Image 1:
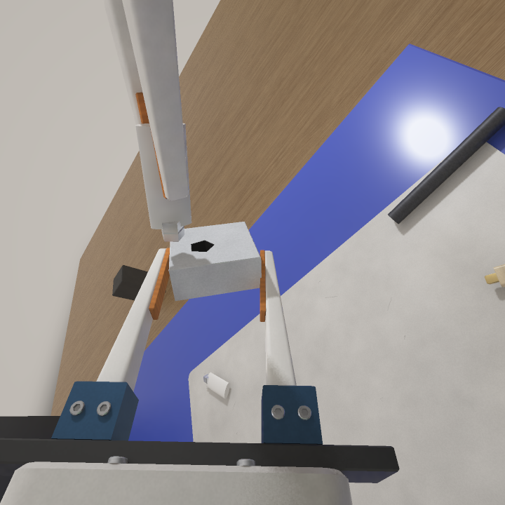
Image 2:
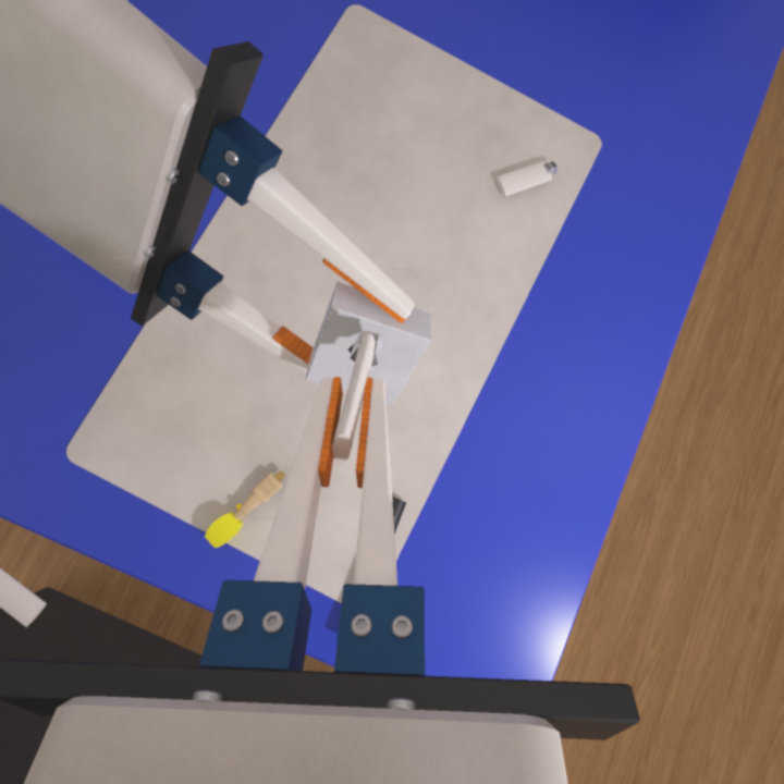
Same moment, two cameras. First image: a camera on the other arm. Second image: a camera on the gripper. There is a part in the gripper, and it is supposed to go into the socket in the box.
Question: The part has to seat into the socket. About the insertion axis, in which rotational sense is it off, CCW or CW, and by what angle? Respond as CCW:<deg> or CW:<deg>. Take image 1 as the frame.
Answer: CCW:10

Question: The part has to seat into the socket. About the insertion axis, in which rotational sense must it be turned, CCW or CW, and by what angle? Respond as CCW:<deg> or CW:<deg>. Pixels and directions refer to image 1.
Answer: CW:10

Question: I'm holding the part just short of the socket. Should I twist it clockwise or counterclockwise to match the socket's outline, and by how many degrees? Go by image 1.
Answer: Clockwise, 10 degrees.

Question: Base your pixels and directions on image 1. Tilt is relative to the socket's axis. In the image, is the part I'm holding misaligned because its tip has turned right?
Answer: No

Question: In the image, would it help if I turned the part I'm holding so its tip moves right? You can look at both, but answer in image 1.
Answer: Yes

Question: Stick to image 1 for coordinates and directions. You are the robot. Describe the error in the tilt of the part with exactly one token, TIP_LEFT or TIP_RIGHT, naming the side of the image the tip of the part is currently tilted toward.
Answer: TIP_LEFT

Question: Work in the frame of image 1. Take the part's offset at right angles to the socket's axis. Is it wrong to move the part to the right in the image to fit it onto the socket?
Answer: No

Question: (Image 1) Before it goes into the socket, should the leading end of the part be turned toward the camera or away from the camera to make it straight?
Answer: toward

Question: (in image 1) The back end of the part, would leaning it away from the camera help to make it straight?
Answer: Yes
